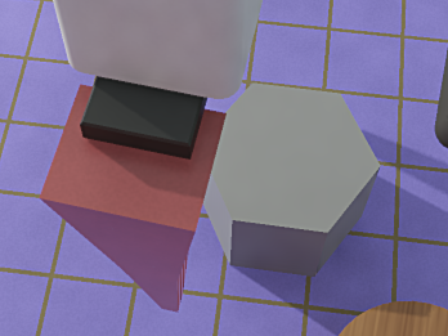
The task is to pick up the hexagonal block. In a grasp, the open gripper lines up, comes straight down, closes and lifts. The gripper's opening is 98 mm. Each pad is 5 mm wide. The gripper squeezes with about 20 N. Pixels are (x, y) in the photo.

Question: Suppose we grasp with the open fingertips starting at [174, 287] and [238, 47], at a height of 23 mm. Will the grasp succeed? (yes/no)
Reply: no
